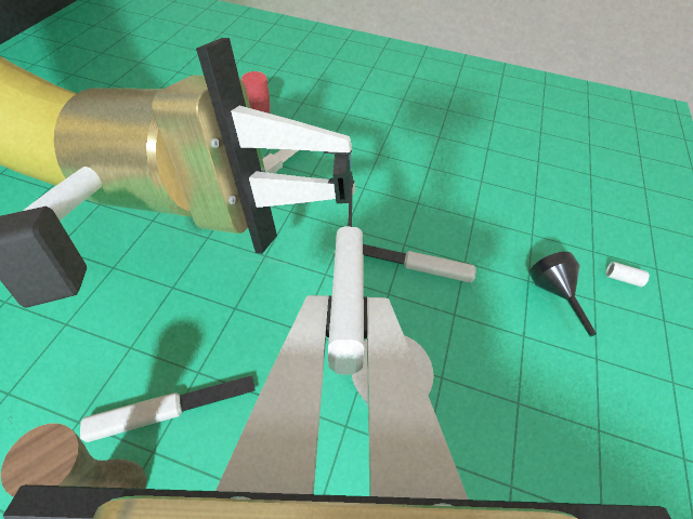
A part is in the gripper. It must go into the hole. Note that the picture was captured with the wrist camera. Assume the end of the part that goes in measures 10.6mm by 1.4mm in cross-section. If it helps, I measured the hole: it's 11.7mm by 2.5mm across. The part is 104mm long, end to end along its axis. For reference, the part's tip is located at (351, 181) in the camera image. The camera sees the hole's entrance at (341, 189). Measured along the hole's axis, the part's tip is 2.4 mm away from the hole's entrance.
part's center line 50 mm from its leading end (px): (349, 244)
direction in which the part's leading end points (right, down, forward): [0.02, -0.62, 0.78]
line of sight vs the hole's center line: 29°
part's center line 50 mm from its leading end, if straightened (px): (349, 244)
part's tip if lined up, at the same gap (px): (341, 191)
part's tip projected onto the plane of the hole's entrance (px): (351, 179)
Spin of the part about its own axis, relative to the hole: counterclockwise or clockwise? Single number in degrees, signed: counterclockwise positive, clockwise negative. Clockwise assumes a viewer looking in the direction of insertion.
-7
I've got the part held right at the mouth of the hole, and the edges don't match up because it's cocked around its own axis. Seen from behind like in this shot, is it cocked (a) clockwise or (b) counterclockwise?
a
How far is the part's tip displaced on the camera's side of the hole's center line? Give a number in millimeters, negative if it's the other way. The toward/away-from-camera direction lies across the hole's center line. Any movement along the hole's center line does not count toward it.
6
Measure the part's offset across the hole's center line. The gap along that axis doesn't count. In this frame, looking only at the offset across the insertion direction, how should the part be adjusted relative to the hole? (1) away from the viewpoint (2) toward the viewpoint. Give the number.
1
